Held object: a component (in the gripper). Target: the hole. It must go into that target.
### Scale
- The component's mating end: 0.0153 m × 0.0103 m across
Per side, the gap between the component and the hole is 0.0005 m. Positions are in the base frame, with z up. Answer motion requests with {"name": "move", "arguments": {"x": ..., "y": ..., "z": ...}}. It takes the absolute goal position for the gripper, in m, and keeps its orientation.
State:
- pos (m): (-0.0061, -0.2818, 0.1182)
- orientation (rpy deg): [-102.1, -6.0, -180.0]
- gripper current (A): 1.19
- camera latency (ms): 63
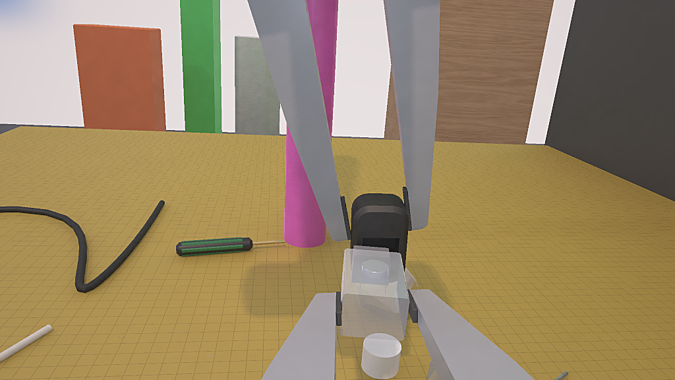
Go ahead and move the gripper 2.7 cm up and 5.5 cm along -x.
{"name": "move", "arguments": {"x": -0.0611, "y": -0.2818, "z": 0.1452}}

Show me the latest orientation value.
[-102.1, -6.0, -180.0]
